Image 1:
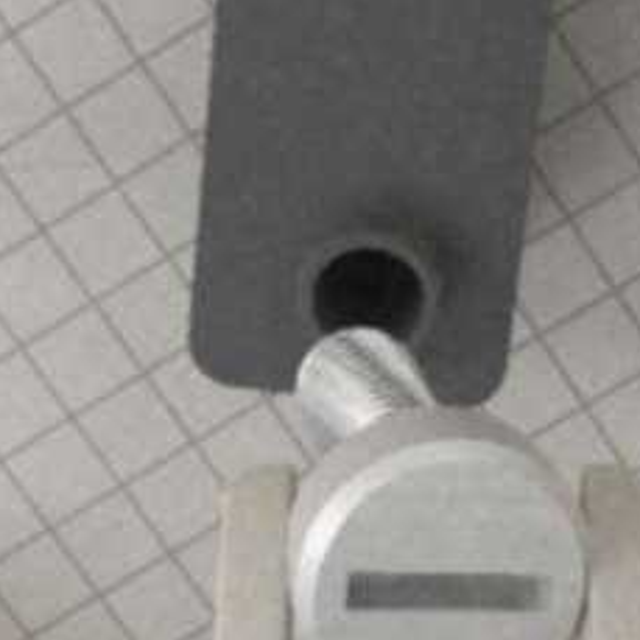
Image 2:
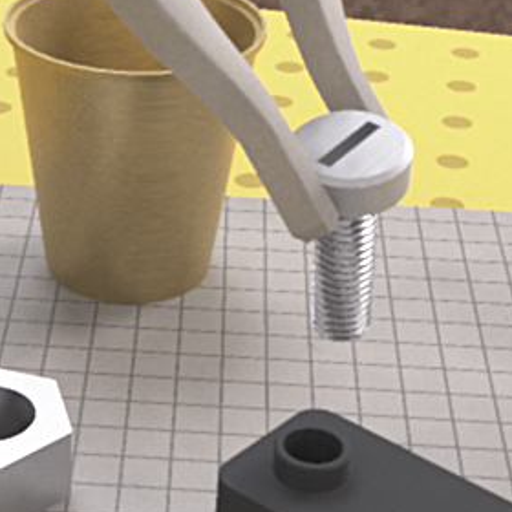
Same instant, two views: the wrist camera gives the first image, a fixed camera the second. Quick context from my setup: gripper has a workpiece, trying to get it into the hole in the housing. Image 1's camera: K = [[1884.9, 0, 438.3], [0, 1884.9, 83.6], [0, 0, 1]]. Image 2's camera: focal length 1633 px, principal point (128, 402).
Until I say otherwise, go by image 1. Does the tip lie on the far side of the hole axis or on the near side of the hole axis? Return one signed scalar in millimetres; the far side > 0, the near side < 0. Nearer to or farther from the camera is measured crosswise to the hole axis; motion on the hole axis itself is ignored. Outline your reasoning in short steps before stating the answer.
Image 1: tip at (356, 384), hole at (368, 301)
Image 2: tip at (340, 323), hole at (313, 445)
Let g be the gap along the axis, d the offset away from image 1's camera, and s the offset to the right in image 1
s ≈ -0.2 mm
In image 1 it looks 6.7 mm out along the axis: 0.34 g + 0.94 d = 6.7
In image 2 it looks 20.8 mm out along the axis: 0.81 g + 0.32 d - 0.49 s = 20.8
Solving: g = 26.5 mm, d = -2.5 mm
=> -2.5
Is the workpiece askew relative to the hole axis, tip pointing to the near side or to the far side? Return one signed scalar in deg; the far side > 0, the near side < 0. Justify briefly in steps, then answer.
Tip at (356, 384)
30 mm back along its center line: (428, 543)
If it were straight, that would be at (337, 563)
The difference has a component of 25.3 px to the near side
At about 14.12 px/mm, that's 25.3 / 14.12 = 1.8 mm
Its rear end leans asin(1.8 / 30) = 3° that way, so its tip points to the far side
=> +3
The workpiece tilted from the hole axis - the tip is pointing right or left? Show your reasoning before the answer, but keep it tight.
Tip at (356, 384)
30 mm back along its center line: (428, 543)
If it were straight, that would be at (337, 563)
The difference has a component of 88.8 px right
At about 15.42 px/mm, that's 88.8 / 15.42 = 5.8 mm
Its rear end leans asin(5.8 / 30) = 11° that way, so its tip points left
=> Left
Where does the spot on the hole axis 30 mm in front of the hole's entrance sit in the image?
(354, 432)
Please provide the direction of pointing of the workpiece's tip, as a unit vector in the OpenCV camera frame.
[-0.20, -0.19, 0.96]
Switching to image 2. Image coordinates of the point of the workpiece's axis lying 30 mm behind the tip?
(347, 181)
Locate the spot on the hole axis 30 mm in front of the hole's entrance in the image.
(329, 301)
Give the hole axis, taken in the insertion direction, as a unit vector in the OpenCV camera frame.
[-0.03, 0.82, 0.57]
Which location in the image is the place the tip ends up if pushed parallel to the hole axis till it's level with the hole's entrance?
(325, 451)
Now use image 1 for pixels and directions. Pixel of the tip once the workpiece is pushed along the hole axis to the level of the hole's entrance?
(368, 275)
